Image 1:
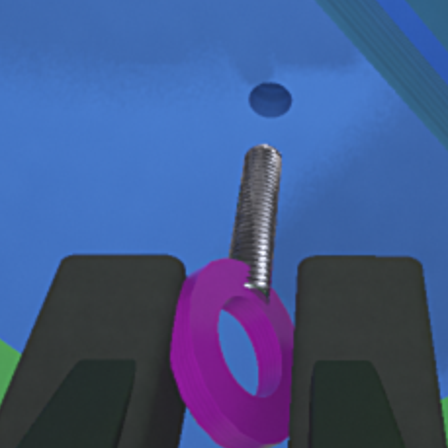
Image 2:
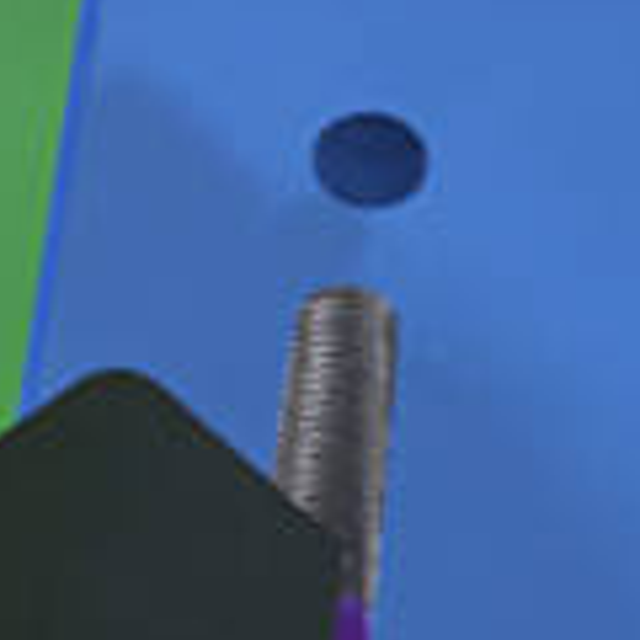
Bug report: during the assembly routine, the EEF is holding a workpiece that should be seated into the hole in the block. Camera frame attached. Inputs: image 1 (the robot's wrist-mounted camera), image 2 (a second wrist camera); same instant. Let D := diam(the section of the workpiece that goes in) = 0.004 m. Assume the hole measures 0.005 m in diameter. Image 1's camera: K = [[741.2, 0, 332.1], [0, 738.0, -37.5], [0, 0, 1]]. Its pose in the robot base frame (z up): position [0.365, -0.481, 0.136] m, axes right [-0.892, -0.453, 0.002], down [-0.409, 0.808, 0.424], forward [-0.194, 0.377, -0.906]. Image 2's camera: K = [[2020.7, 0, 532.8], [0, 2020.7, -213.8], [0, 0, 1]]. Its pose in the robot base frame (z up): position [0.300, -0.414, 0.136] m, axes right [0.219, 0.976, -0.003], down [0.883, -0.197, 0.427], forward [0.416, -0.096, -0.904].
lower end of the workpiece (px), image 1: (263, 158)
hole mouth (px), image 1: (270, 100)
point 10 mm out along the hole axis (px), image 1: (263, 157)
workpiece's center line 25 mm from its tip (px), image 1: (234, 386)
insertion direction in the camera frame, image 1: [0.00, -0.42, 0.91]
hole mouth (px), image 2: (370, 161)
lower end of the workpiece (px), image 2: (347, 321)
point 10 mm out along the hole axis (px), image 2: (350, 317)
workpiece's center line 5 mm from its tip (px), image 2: (336, 415)
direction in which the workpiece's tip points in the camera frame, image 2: [0.00, -0.43, 0.90]
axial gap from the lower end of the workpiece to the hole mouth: 10.2 mm
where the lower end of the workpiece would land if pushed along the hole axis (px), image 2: (368, 161)
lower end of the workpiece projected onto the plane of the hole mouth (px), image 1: (270, 99)
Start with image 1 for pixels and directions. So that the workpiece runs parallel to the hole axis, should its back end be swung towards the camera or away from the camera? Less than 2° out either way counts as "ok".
ok
